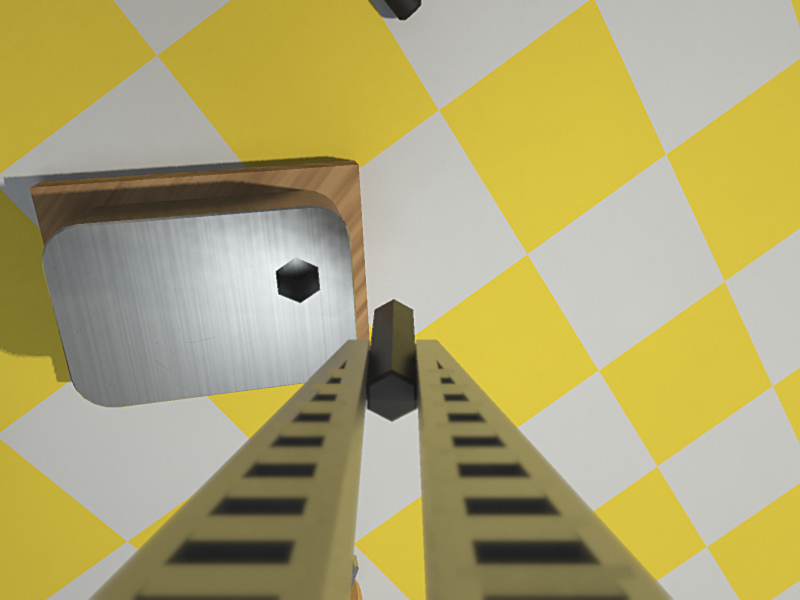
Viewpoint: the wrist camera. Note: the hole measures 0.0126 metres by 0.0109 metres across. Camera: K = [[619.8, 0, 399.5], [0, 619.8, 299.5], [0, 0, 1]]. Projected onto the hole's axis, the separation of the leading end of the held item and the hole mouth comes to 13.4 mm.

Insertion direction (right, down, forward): [-0.20, -0.34, 0.92]
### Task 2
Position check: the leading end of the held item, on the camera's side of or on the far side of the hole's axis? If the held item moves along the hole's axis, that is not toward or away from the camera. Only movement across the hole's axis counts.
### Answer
Far side
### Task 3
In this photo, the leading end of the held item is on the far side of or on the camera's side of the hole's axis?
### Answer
Far side
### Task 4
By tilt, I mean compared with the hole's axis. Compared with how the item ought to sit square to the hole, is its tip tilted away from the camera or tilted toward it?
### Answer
Away from the camera
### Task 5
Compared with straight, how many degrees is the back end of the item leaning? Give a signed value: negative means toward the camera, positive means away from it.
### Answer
-4°
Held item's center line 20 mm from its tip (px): (393, 351)
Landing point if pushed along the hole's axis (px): (384, 300)
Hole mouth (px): (298, 280)
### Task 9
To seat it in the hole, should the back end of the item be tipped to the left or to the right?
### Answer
right
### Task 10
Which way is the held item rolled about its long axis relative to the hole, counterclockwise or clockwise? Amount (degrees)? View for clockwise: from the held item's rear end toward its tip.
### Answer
2° clockwise
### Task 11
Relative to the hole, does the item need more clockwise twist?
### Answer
No.
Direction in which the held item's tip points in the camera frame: [0.00, -0.33, 0.94]
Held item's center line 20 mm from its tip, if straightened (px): (411, 352)
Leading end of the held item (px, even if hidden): (393, 319)
